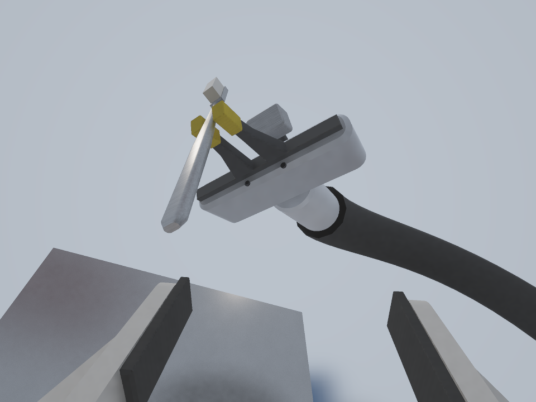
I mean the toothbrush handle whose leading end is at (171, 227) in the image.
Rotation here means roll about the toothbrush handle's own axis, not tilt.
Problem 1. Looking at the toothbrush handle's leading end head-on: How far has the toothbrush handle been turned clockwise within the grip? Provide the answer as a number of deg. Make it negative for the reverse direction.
-1
